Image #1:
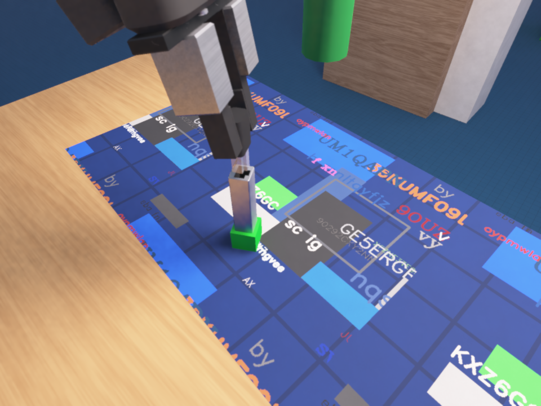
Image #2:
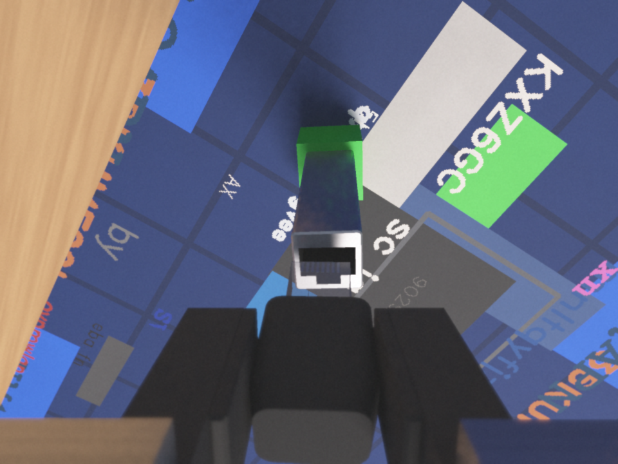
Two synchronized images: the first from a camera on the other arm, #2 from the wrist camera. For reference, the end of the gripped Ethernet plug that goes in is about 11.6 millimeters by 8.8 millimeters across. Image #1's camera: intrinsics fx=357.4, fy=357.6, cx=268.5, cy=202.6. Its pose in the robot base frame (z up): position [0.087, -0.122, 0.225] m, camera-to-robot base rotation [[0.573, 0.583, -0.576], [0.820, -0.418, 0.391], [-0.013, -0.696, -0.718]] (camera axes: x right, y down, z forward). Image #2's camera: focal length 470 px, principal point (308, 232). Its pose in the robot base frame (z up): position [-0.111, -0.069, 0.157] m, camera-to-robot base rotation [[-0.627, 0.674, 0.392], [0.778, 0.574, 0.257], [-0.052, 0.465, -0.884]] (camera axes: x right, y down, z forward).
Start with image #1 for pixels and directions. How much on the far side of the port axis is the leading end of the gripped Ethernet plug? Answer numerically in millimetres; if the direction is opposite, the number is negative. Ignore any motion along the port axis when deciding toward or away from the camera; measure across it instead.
-1.3
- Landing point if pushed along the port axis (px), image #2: (321, 262)
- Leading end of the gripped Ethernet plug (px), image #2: (320, 275)
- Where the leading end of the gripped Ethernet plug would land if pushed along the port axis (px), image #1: (240, 173)
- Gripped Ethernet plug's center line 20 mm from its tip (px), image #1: (237, 141)
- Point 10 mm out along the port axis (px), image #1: (240, 160)
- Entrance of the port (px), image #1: (241, 172)
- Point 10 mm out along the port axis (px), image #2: (326, 289)
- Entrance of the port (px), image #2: (327, 261)
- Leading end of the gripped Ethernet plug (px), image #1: (240, 167)
